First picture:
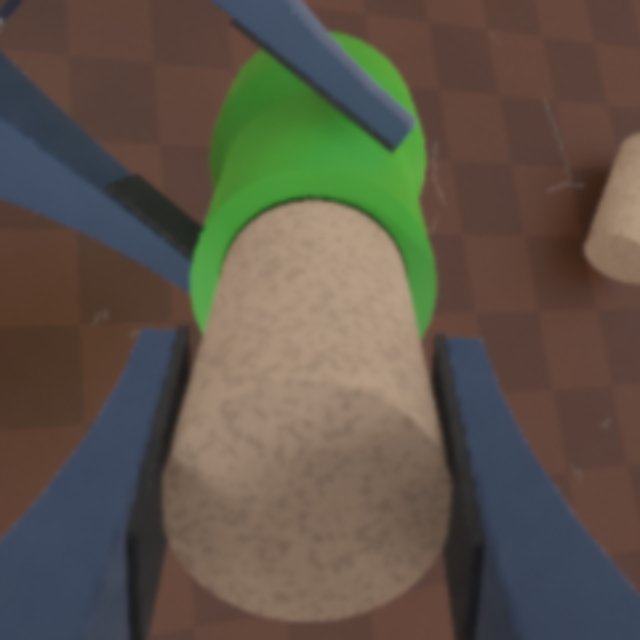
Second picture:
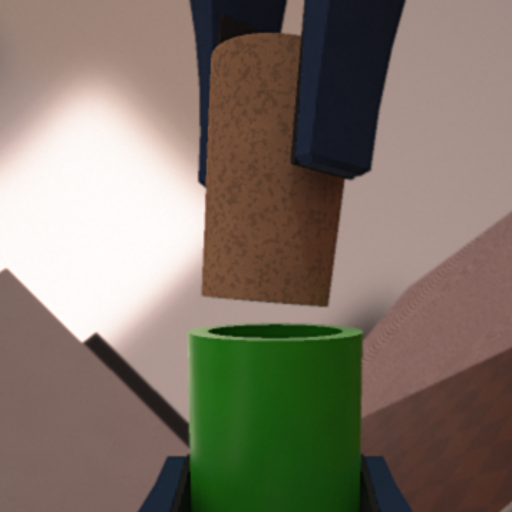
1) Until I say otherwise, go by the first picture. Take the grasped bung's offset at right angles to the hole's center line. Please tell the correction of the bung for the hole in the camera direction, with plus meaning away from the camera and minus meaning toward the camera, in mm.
+2 mm
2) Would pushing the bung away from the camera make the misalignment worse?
No
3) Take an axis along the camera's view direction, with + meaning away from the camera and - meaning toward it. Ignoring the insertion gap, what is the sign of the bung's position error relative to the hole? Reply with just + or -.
-
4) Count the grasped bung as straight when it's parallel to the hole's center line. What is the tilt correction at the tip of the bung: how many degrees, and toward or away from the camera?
6° away from the camera
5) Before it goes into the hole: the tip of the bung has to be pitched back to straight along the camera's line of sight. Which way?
Away from the lens
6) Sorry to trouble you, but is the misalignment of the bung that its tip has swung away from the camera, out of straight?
No
